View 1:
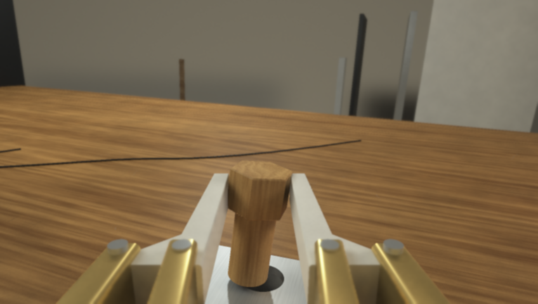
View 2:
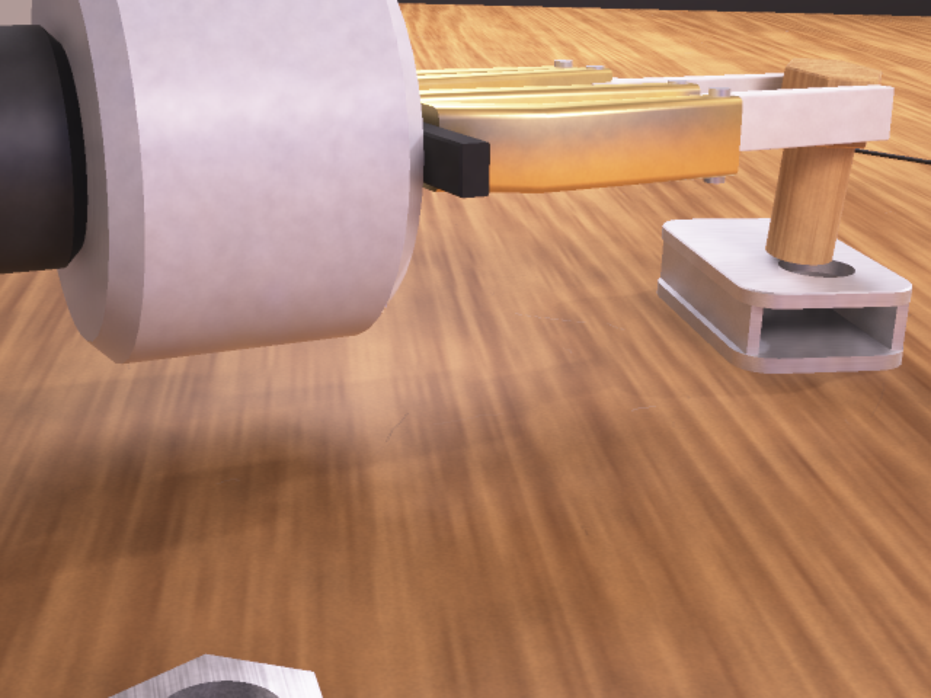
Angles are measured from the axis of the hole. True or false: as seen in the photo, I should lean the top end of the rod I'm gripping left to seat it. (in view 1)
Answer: True

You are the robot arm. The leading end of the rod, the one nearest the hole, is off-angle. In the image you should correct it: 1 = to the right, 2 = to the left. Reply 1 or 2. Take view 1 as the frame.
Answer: 1

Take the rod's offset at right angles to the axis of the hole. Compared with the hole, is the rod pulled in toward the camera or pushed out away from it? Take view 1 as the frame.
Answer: Pulled in

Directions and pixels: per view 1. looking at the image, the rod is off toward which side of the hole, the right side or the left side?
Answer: the left side

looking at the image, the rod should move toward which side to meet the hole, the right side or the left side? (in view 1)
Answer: the right side

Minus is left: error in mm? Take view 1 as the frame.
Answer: -6.2 mm
